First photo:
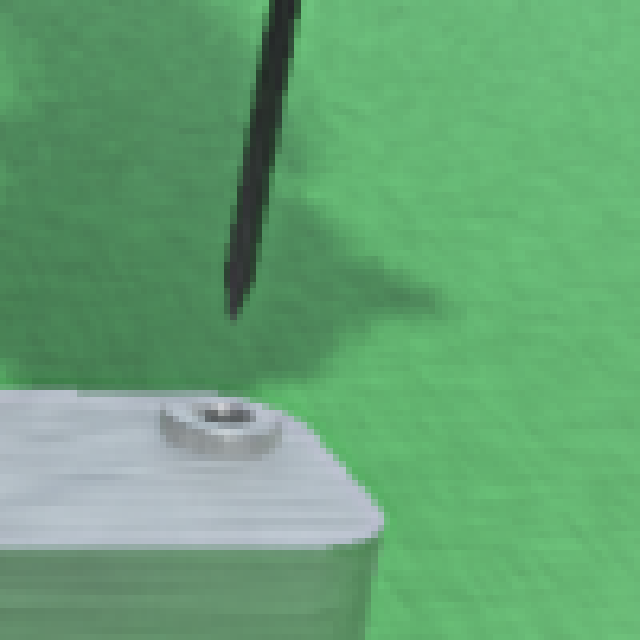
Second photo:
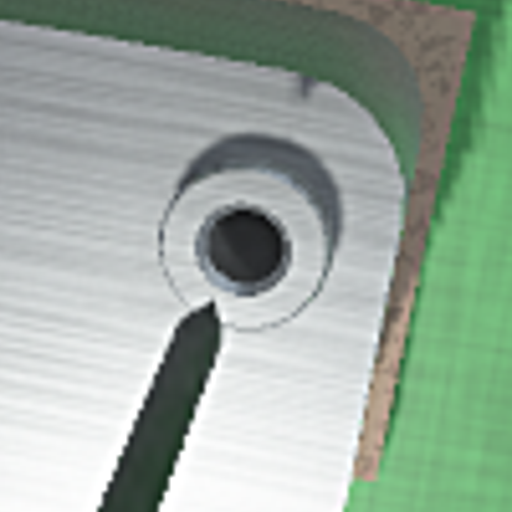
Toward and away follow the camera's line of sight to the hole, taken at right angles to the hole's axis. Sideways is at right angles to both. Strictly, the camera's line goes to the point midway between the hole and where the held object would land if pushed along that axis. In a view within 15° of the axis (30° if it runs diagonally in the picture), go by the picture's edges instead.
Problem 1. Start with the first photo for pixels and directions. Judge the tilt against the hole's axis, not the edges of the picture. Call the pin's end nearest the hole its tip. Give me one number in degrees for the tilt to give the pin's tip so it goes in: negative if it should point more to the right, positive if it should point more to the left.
-2°

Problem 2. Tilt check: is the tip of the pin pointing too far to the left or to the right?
left

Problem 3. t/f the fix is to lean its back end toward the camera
false

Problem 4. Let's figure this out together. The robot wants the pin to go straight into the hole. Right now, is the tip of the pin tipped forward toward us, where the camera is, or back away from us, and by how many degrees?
Back away from us, 5 degrees.
